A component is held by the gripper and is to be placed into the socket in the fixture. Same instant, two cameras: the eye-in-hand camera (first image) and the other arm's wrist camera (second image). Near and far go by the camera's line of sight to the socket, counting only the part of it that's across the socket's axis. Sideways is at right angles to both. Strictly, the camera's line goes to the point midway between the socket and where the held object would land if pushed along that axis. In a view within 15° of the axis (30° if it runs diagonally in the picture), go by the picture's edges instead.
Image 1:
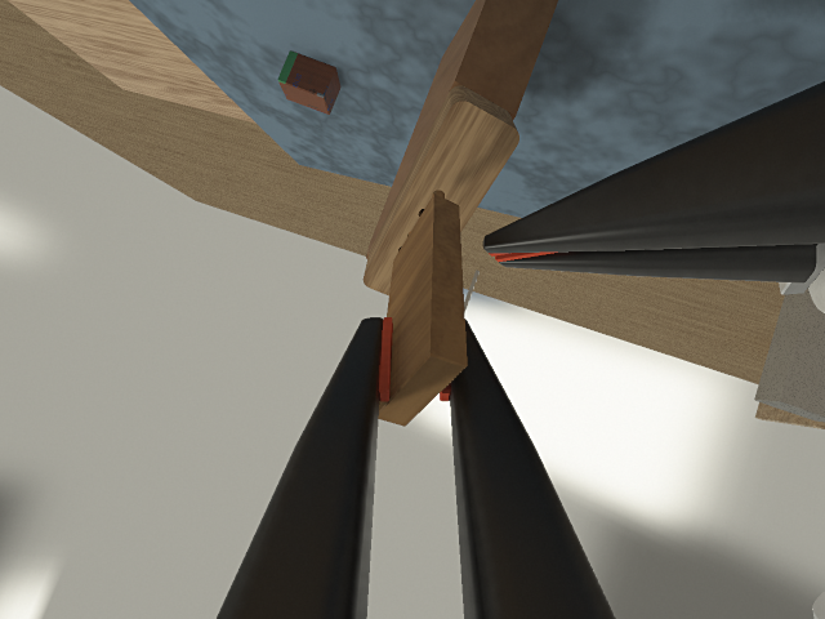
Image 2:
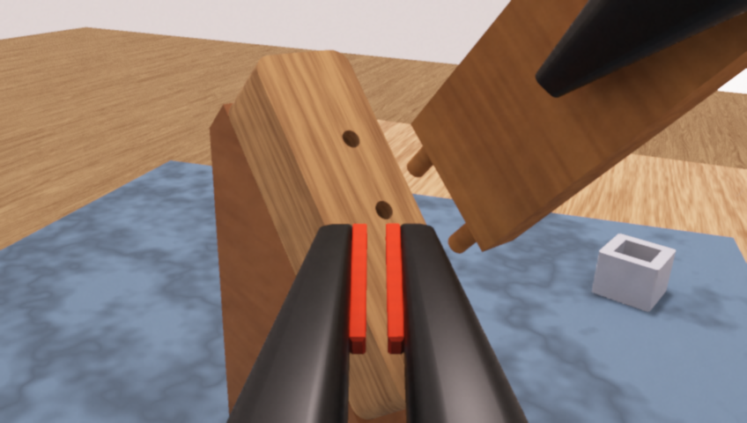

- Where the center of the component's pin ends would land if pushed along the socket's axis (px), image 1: (425, 199)
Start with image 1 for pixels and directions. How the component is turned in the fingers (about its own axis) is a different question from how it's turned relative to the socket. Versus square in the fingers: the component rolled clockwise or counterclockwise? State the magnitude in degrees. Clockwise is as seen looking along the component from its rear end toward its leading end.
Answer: 27° clockwise
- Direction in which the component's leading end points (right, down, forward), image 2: [-0.42, 0.46, 0.78]
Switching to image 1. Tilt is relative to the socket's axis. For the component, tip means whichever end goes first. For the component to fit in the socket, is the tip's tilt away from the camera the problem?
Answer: No
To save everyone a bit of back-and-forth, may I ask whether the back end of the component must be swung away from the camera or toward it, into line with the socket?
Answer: Toward
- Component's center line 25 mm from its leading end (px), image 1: (422, 263)
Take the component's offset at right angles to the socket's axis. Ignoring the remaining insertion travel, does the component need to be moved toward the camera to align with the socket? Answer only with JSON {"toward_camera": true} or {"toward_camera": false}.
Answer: {"toward_camera": false}
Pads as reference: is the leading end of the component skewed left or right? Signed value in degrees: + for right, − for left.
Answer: 3
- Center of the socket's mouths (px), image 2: (367, 174)
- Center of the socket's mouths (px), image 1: (413, 233)
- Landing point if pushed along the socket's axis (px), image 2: (402, 230)
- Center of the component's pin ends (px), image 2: (434, 207)
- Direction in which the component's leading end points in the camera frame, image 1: [0.05, -0.72, 0.69]
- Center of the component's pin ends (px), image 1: (425, 215)
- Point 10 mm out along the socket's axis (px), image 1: (412, 247)
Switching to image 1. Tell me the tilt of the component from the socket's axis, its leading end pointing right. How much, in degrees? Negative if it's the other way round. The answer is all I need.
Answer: 0
